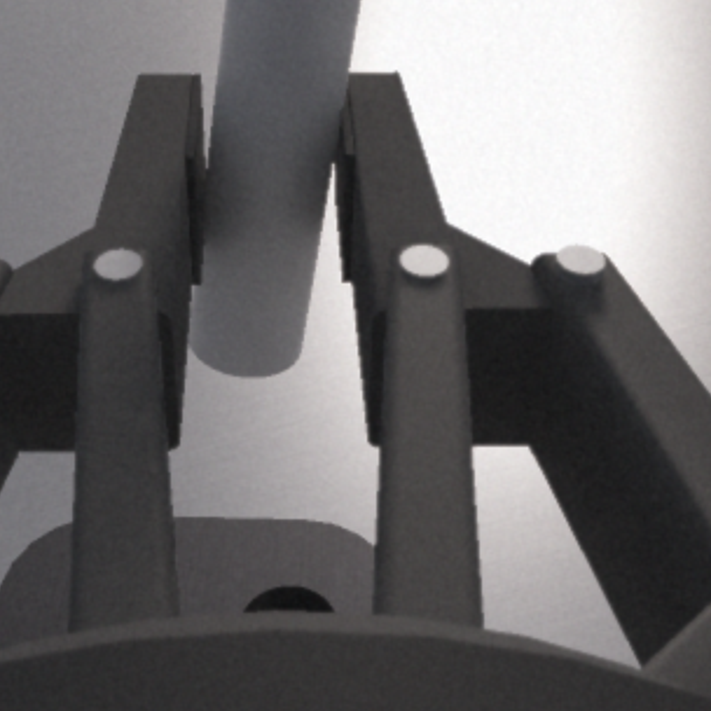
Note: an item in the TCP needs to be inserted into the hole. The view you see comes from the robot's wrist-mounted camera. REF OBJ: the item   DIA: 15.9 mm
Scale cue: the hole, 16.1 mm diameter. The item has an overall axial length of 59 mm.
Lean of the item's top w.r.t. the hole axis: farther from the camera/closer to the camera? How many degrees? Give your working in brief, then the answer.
If it were straight, the item would be seen about 51° from end-on
It's seen about 52° from end-on
Its top leans 52 - 51 = 1° farther from the camera, so its bottom points closer to the camera
Final answer: 1° farther
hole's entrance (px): (288, 625)
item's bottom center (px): (245, 340)
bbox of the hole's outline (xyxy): [239, 585, 337, 668]
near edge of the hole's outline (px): (291, 668)
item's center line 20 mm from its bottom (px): (262, 218)
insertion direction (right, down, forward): [0.05, 0.86, 0.50]
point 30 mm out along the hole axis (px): (280, 492)
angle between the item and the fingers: 94°
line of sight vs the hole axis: 39°
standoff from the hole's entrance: 59.5 mm
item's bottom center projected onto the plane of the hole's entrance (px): (266, 628)
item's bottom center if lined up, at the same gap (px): (271, 337)
